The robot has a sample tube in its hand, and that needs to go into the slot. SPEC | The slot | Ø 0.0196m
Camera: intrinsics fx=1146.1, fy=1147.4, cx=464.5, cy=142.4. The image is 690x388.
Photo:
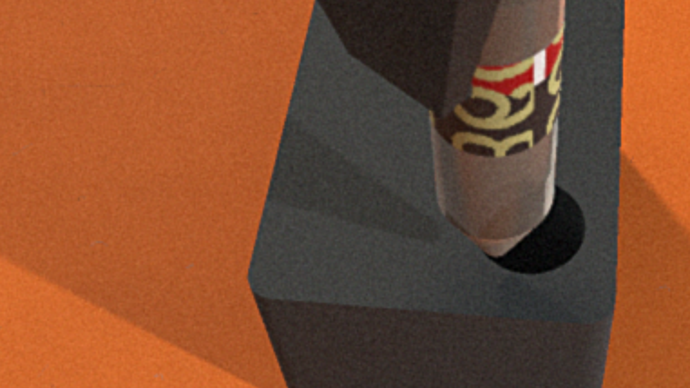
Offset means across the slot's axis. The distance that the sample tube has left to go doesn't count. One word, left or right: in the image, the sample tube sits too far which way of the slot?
left
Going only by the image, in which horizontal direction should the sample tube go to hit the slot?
Rightward
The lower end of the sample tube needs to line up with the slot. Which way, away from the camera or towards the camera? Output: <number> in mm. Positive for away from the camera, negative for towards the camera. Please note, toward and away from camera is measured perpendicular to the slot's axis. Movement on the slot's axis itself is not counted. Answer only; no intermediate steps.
+7.6
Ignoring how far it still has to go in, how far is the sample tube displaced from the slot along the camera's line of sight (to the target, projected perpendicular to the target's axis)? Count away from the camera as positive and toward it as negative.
-7.6 mm
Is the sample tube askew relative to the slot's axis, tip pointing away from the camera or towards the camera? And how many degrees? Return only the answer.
0.0°
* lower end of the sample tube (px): [495, 244]
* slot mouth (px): [529, 225]
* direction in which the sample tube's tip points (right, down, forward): [0.03, 0.59, 0.81]
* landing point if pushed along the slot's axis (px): [496, 262]
